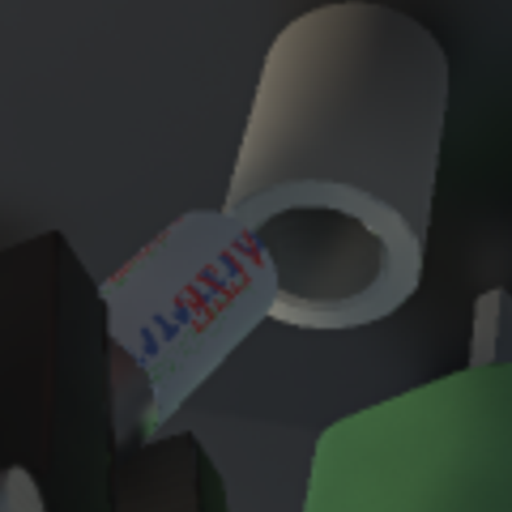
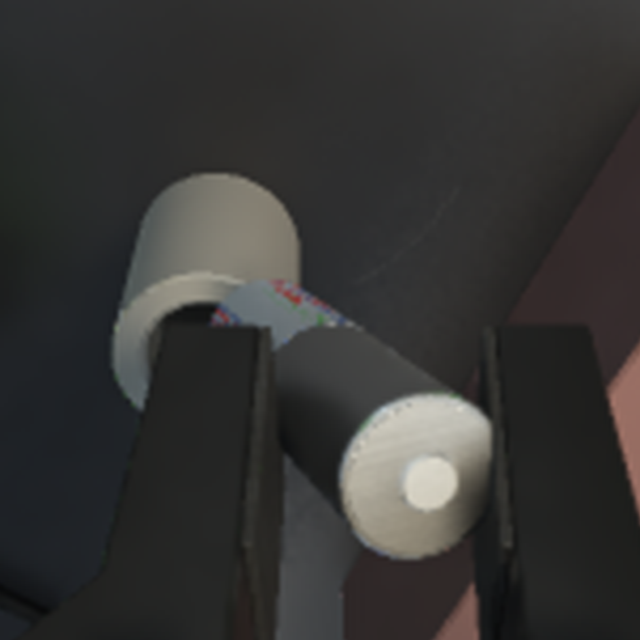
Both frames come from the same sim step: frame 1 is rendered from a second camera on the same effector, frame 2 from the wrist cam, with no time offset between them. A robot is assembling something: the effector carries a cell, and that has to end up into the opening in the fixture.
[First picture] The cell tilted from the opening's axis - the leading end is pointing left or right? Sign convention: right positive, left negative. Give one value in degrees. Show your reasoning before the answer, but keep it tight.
Leading end at (220, 267)
20 mm back along its center line: (119, 364)
If it were straight, that would be at (181, 407)
The difference has a component of 69.7 px left
At about 9.95 px/mm, that's 69.7 / 9.95 = 7.0 mm
Its rear end leans asin(7.0 / 20) = 20° that way, so its leading end points right
So: 20
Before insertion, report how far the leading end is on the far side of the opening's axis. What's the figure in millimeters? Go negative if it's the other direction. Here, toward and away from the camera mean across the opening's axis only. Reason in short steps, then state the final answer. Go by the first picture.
The first picture: leading end at (220, 267), opening at (315, 261)
The second picture: leading end at (266, 339), opening at (205, 359)
Let g be the gap along the axis, d the offset away from the first picture's camera, and s the offset to the right in the first picture
s ≈ -10.0 mm
In the first picture it looks 2.5 mm out along the axis: 0.71 g + 0.7 d + 0.03 s = 2.5
In the second picture it looks 6.8 mm across the axis (right is positive): -0.95 d - 0.31 s = 6.8
Solving: g = 7.8 mm, d = -3.9 mm
So: -3.9
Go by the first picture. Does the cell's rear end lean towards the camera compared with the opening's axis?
yes
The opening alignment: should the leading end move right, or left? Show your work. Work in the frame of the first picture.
Leading end at (220, 267), opening at (315, 261)
Gap along the axis ≈ 7.8 mm
Pushed straight in, it lands at (234, 218)
Its miss has a component of 88.9 px left
Scale that way ≈ 8.87 px/mm
Offset = 88.9 / 8.87 = 10.0 mm
So: right
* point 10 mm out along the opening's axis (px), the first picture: (301, 324)
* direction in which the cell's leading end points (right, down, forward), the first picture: [0.59, -0.56, 0.58]
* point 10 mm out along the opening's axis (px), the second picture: (200, 401)
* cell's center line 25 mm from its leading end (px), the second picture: (331, 396)
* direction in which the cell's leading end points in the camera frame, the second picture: [-0.34, -0.29, 0.90]
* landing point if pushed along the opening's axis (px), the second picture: (268, 308)
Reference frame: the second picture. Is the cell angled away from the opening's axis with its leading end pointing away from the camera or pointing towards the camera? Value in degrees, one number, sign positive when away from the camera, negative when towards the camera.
17
